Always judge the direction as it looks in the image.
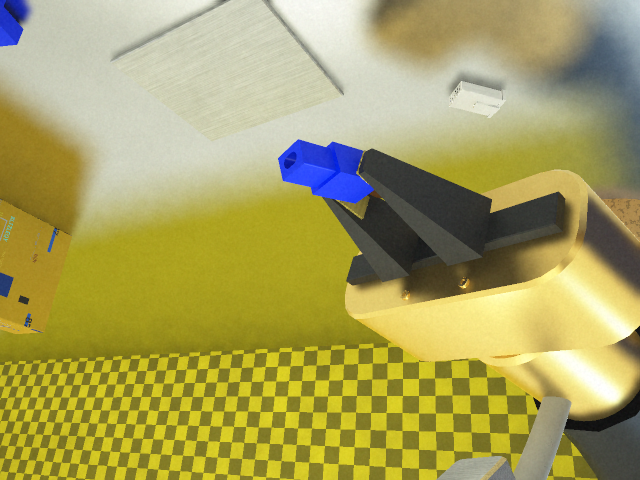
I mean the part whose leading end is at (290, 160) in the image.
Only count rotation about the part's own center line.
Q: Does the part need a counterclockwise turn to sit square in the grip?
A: No
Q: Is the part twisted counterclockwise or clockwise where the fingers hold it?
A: Counterclockwise
